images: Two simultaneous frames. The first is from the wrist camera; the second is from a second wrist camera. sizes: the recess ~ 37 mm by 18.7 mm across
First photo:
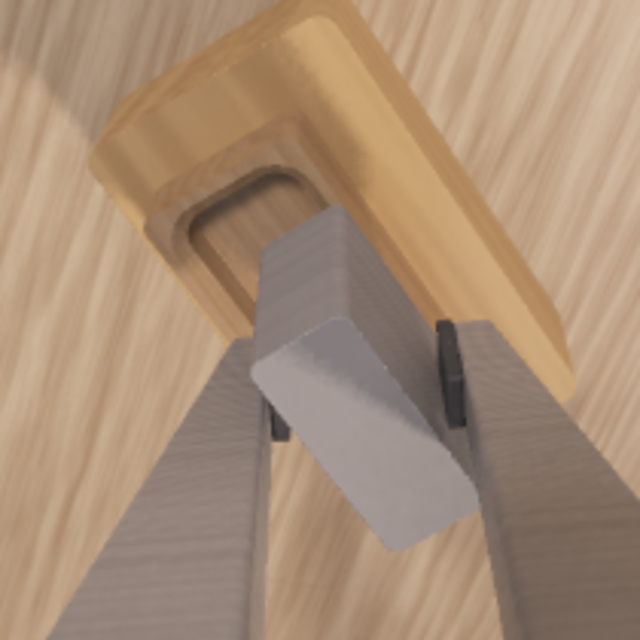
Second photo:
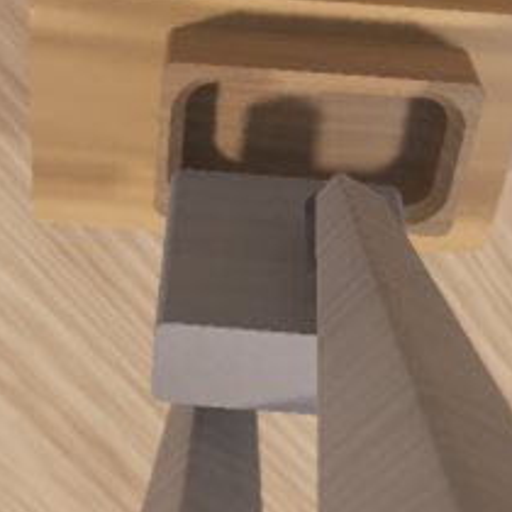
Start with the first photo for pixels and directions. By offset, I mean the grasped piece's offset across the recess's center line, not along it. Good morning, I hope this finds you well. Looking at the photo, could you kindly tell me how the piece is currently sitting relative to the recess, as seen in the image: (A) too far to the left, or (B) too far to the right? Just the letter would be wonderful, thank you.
B
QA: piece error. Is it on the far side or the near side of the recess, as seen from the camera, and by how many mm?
Near side, 1.5 mm
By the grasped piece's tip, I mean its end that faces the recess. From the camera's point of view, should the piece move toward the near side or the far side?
Toward the far side.
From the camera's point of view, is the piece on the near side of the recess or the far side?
The near side.
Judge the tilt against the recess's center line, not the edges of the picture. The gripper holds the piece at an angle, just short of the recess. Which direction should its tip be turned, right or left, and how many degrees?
Right, 3 degrees
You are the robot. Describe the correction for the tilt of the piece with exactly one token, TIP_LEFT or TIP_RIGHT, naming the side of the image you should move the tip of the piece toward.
TIP_RIGHT
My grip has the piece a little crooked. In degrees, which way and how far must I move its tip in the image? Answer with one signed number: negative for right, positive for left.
-3°
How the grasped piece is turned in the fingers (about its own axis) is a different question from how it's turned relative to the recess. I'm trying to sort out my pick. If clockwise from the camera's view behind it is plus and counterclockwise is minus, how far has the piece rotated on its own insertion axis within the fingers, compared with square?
-29°
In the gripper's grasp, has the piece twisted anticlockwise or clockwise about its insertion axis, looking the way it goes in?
Anticlockwise
